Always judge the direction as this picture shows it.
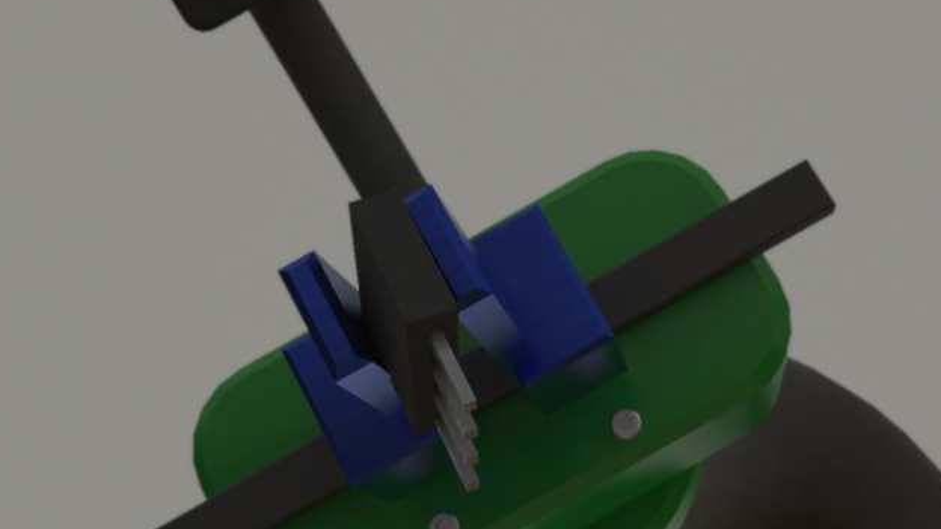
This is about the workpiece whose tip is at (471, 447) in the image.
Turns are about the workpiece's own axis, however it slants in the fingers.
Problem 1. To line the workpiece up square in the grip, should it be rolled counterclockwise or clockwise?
Counterclockwise
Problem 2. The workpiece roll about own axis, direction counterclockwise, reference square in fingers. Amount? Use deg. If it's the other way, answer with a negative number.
-20
